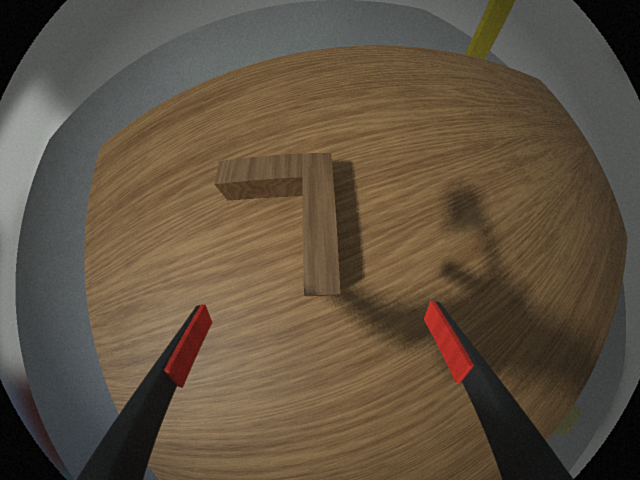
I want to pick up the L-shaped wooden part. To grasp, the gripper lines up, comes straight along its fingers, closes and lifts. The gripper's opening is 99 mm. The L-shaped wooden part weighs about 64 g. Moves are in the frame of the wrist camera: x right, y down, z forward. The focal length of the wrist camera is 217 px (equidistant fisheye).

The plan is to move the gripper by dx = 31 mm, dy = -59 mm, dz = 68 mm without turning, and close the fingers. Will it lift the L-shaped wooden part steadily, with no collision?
Yes

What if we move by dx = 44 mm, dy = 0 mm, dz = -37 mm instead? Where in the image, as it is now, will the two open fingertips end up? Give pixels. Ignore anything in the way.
[297, 369] and [545, 317]

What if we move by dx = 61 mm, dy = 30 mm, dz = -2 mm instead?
[344, 380] and [504, 344]
